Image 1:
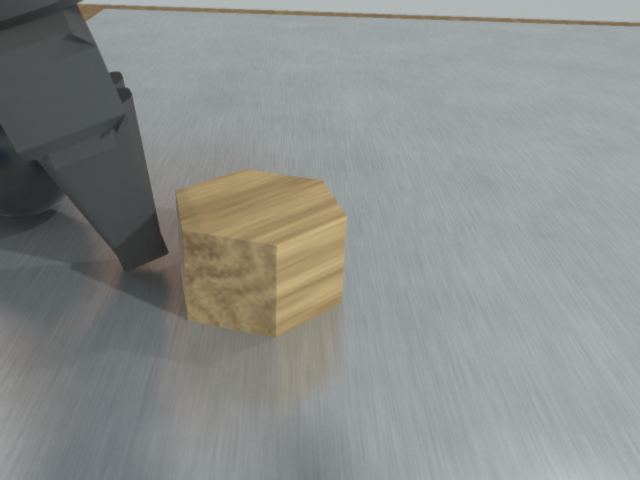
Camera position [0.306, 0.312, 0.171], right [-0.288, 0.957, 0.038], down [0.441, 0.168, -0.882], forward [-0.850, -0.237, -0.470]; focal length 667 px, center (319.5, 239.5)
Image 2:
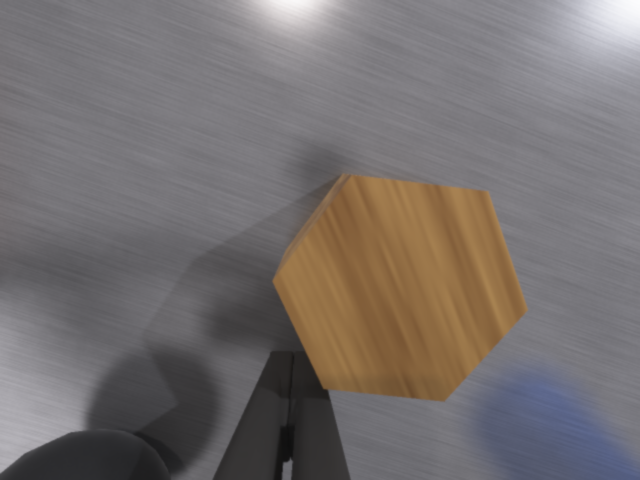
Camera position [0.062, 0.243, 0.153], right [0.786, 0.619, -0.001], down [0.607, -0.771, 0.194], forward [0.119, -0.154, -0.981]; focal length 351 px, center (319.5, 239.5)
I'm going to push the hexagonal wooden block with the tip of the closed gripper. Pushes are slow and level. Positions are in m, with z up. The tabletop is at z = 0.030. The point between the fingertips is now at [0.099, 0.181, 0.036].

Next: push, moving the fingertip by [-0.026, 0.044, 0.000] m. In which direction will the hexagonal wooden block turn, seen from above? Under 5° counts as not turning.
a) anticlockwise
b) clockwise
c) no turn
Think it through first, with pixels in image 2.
The push goes from [294, 368] to [312, 231].
In image 2, it goes mostly up.
The center of mass is at [387, 274]. Projected to the push's height, it's at [381, 264].
The push's line passes left of the center of mass.
Pushing up, left of the center of mass, turns it clockwise.
Answer: b
